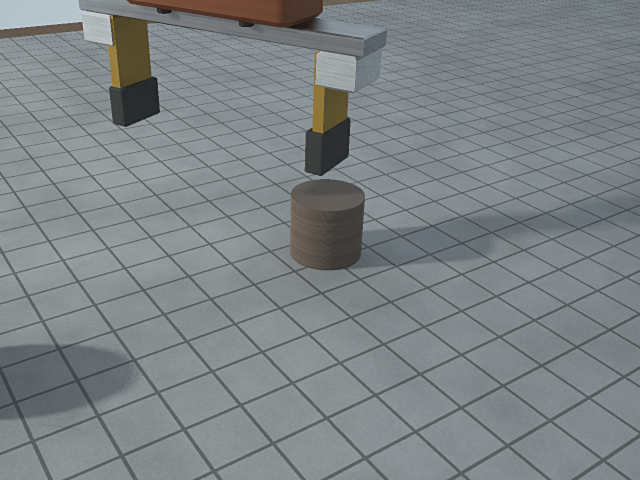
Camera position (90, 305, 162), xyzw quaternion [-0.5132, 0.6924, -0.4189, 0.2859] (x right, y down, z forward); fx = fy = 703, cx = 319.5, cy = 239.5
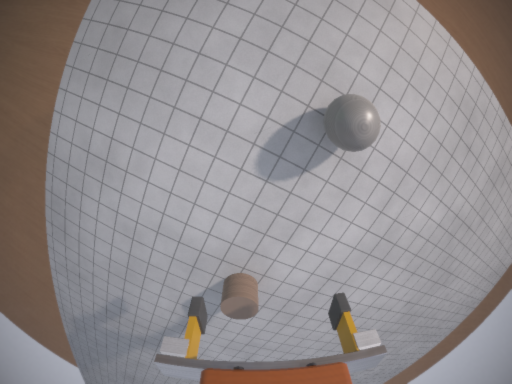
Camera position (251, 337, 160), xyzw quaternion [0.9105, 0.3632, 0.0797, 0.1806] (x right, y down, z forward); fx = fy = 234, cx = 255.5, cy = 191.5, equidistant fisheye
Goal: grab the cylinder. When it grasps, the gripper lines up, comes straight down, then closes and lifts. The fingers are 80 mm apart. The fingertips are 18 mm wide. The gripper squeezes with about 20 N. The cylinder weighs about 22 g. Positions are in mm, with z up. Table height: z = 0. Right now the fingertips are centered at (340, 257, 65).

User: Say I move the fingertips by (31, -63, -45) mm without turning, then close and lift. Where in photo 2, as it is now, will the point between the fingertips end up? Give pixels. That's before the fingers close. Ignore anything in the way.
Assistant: (242, 315)

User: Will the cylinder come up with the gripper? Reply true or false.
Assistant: false
